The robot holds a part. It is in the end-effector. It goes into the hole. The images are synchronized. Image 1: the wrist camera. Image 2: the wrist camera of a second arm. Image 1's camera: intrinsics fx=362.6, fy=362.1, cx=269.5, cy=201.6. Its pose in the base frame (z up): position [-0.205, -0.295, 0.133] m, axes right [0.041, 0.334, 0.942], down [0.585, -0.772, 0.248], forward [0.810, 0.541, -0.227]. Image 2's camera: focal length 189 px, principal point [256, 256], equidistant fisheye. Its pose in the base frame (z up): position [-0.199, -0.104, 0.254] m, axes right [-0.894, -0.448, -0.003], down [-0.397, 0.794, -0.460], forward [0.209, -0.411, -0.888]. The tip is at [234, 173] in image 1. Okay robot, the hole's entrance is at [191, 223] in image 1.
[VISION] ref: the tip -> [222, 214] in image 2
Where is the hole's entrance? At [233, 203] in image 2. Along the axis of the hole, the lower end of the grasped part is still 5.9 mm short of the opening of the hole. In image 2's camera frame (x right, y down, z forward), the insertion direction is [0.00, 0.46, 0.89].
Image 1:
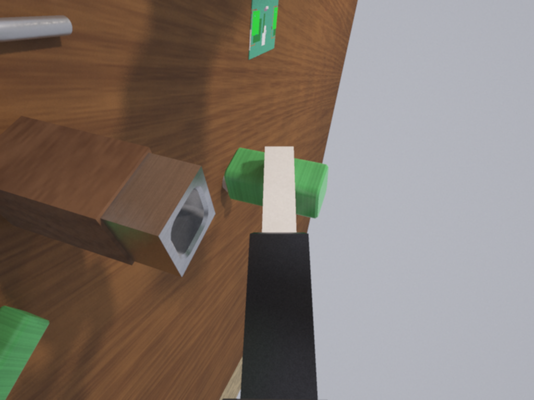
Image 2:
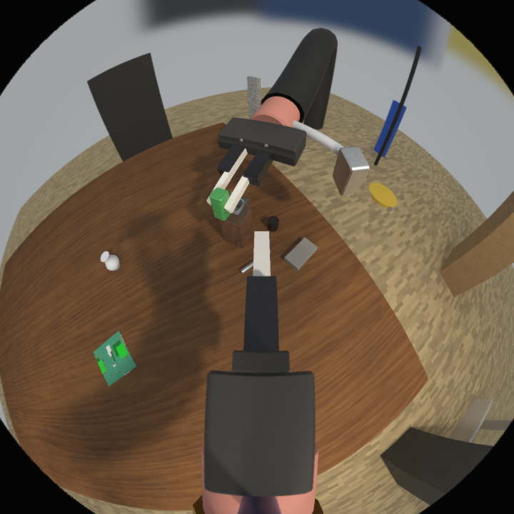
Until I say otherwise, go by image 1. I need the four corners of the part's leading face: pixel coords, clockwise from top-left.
[238, 146], [243, 172], [229, 198], [223, 174]

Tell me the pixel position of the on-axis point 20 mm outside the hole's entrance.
[243, 238]

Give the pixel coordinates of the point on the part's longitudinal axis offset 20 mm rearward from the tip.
[283, 183]

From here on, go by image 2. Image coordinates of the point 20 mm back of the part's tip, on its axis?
[220, 203]

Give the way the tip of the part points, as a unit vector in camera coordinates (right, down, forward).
[-0.03, 0.44, 0.90]

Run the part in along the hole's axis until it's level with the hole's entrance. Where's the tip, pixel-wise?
[223, 217]

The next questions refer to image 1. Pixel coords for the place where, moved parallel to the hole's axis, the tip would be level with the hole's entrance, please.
[220, 169]

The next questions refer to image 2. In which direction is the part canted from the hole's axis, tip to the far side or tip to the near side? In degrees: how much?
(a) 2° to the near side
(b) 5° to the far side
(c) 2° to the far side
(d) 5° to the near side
c

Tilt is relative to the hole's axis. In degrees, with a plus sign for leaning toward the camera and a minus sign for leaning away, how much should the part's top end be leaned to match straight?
-2°

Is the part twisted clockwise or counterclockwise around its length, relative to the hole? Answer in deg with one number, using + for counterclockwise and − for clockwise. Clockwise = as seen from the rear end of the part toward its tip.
-1

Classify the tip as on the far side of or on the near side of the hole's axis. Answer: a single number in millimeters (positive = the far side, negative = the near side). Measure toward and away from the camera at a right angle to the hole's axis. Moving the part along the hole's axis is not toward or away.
-20
